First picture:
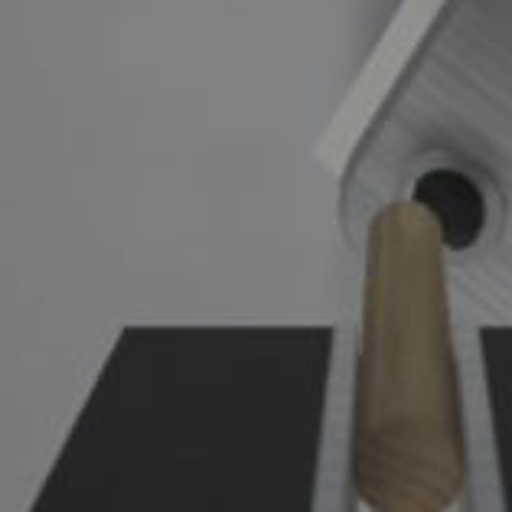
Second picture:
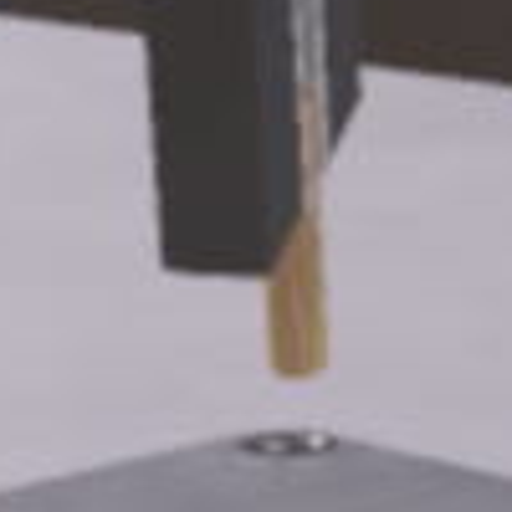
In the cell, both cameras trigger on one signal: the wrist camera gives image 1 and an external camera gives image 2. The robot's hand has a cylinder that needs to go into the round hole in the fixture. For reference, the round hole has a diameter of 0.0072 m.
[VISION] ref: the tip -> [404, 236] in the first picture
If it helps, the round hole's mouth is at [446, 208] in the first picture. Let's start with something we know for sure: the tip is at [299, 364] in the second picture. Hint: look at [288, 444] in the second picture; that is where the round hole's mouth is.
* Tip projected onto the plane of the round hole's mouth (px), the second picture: [296, 443]
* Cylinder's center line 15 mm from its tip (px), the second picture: [292, 248]
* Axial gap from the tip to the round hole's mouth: 8.8 mm

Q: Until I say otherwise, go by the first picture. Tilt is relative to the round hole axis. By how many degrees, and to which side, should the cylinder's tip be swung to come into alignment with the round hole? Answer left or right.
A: 20.1 degrees, right

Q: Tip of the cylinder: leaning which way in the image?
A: Left
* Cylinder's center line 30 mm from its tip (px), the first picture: [407, 432]
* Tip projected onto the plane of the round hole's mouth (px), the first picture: [437, 199]
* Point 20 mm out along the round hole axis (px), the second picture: [293, 266]
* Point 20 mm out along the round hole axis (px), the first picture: [366, 303]

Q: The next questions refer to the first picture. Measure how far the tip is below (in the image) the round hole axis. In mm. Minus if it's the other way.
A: -0.7
